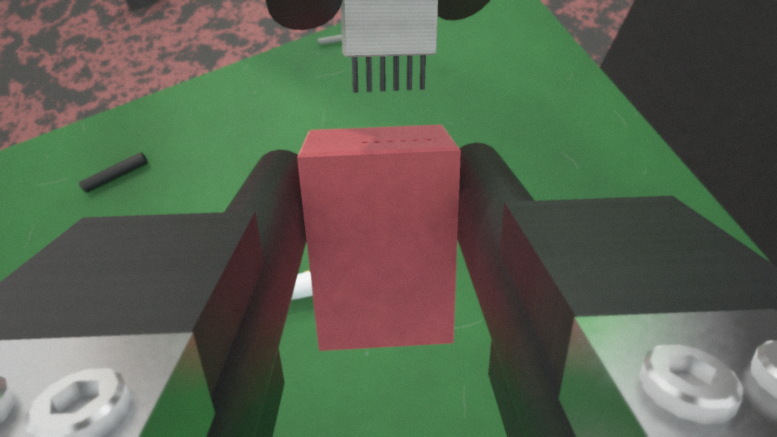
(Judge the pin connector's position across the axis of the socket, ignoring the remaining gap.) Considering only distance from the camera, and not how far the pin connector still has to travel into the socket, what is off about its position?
It is too close to the camera
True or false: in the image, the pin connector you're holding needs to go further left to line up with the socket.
False
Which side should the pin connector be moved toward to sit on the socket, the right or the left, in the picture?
right
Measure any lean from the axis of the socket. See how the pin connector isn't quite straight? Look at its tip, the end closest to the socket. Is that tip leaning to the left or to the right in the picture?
Left
